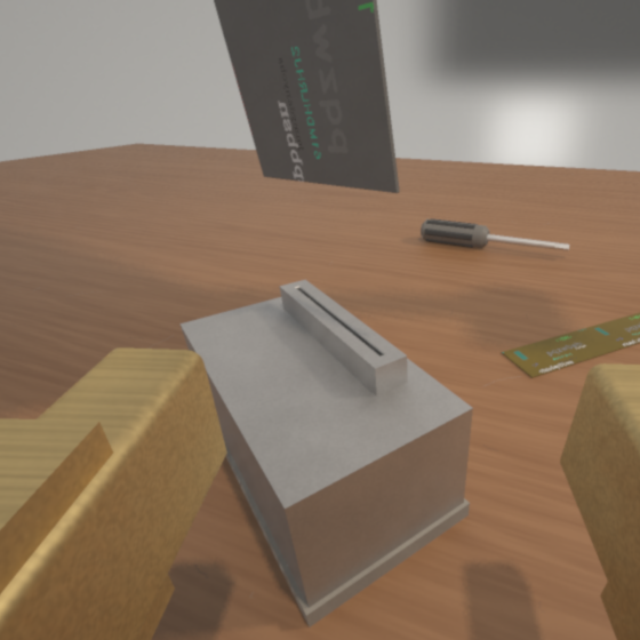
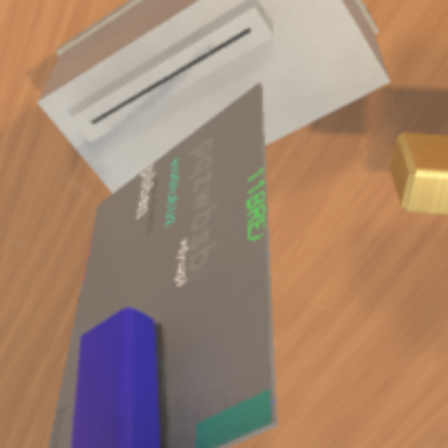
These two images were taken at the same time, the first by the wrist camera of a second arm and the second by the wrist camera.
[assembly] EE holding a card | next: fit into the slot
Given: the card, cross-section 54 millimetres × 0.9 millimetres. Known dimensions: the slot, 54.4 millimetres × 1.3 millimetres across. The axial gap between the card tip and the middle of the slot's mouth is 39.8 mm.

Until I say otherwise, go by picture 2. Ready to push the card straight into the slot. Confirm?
Not yet. Swing the card's rear end 2 degrees left and 6 degrees closer to the camera, pivoting on its tip. Twist it 10 degrees clockwise, as seen from its rear end. Move the card 5.0 mm left and 2.1 mm farther from the camera. Then push it straight in.
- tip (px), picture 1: (321, 183)
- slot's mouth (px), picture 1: (333, 315)
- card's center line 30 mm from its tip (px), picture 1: (289, 35)
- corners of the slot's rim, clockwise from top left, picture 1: (297, 288), (300, 287), (382, 352), (378, 353)
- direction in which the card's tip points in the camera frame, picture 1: [0.11, 0.83, 0.54]
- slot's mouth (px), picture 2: (166, 79)
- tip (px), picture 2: (173, 148)
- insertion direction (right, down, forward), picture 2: [0.16, -0.55, 0.82]
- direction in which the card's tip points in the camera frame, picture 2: [0.13, -0.64, 0.76]
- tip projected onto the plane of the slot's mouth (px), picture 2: (185, 75)
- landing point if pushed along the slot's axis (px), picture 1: (336, 324)
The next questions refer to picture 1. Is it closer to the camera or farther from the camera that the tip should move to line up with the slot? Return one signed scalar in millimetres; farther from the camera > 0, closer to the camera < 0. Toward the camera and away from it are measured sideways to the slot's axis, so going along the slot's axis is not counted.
5.5
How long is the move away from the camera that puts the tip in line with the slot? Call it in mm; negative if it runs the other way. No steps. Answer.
5.5
